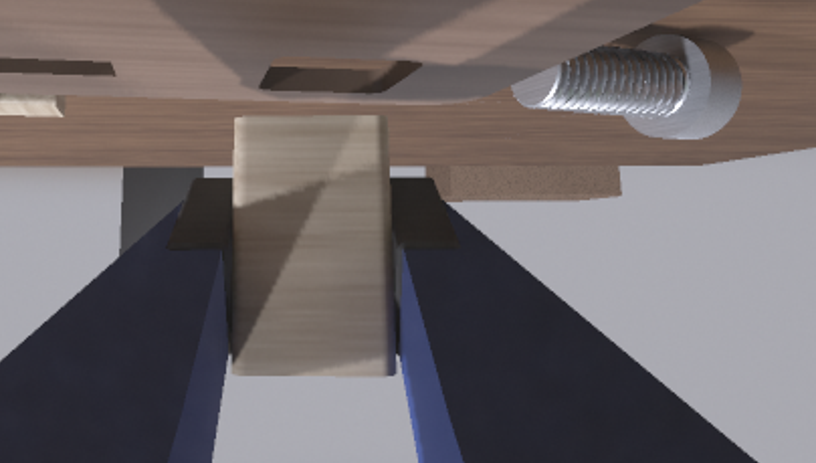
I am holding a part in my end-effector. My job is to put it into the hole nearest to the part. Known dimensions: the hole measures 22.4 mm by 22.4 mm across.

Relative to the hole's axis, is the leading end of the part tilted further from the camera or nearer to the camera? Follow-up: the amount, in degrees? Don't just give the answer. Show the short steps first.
If it were straight, the part would be seen about 81° from end-on
It's seen about 81° from end-on
Its back end leans 81 - 81 = 0°
Final answer: 0°

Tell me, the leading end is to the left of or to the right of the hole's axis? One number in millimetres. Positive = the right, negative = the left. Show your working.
Leading end at (310, 128), hole at (335, 77)
Gap along the axis ≈ 8.6 mm
Pushed straight in, it lands at (310, 73)
Its miss has a component of 24.9 px to the left
Scale that way ≈ 6.4 px/mm
Offset = 24.9 / 6.4 = 3.9 mm
Final answer: -3.9

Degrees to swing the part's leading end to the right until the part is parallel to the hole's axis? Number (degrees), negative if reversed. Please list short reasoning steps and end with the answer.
Leading end at (310, 128)
30 mm back along its center line: (313, 335)
If it were straight, that would be at (313, 335)
The difference has a component of 0.0 px to the right
At about 6.98 px/mm, that's 0.0 / 6.98 = 0.0 mm
Its back end leans asin(0.0 / 30) = 0° that way
Final answer: 0

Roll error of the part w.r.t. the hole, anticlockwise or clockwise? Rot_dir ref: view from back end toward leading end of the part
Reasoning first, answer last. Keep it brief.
Across its leading end, its midline runs from (240, 128) to (381, 127)
Matched to the hole, that would run from (240, 126) to (378, 129)
So it's rolled about 12° anticlockwise
Final answer: anticlockwise

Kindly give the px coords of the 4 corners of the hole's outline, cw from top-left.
(275, 55), (428, 61), (381, 93), (256, 90)

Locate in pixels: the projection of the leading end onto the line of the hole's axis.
(336, 130)

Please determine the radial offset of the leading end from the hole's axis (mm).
4.8 mm
